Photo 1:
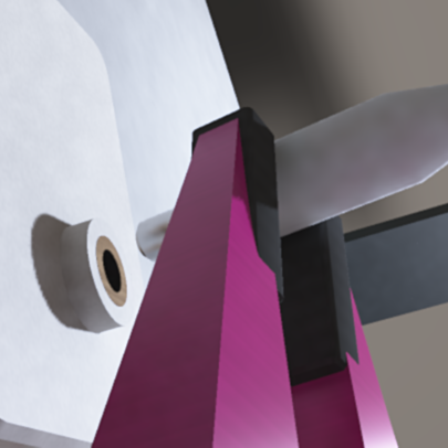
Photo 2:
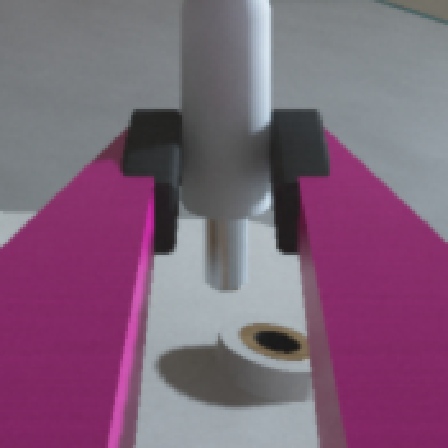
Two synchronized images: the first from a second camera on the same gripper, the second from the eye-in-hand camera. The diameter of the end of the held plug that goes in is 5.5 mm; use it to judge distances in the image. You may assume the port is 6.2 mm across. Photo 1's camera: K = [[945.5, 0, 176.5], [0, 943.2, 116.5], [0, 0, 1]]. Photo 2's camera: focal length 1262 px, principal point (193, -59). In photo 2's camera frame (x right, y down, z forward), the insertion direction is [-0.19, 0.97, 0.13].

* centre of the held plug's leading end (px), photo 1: (144, 243)
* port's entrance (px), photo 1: (111, 270)
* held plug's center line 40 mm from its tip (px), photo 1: (445, 120)
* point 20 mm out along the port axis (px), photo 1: (249, 229)
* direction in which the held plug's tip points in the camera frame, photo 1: [-0.83, 0.39, 0.39]
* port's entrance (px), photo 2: (277, 341)
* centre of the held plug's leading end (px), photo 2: (226, 284)
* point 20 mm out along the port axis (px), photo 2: (307, 195)
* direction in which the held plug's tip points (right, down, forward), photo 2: [0.01, 0.98, 0.21]
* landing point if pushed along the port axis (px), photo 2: (213, 348)
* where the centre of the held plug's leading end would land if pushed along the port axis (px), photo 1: (83, 262)
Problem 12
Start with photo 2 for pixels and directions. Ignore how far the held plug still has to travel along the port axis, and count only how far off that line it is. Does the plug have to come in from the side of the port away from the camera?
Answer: No
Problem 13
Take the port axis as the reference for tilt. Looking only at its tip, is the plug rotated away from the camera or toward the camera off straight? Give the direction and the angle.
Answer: Away from the camera, 6°
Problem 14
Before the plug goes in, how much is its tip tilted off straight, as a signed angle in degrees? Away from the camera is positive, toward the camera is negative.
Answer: +6°
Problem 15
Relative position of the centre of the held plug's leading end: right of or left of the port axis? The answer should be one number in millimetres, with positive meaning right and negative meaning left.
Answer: -7.7
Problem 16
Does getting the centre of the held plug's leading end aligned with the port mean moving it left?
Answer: no
